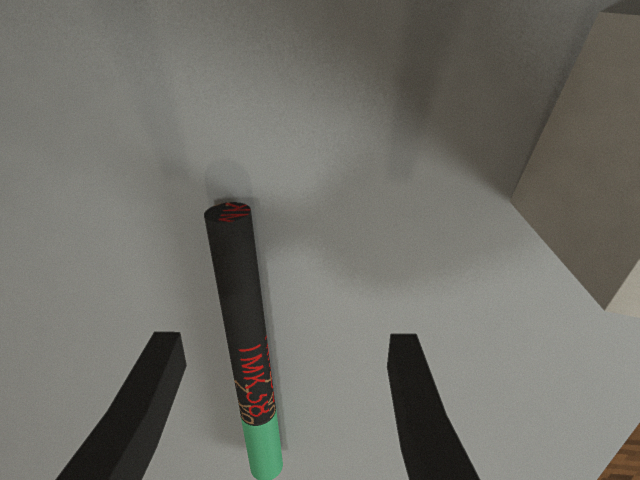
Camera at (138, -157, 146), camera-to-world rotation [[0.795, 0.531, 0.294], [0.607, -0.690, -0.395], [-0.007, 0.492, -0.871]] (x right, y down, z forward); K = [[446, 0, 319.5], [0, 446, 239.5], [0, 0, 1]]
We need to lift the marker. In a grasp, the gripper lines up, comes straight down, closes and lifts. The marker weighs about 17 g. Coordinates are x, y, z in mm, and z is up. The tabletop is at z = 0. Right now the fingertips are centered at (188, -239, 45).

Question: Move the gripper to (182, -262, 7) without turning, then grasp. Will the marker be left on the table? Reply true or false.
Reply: false

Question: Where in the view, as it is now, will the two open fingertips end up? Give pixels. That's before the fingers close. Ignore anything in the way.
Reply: (168, 310) and (325, 311)

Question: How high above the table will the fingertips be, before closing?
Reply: 7 mm
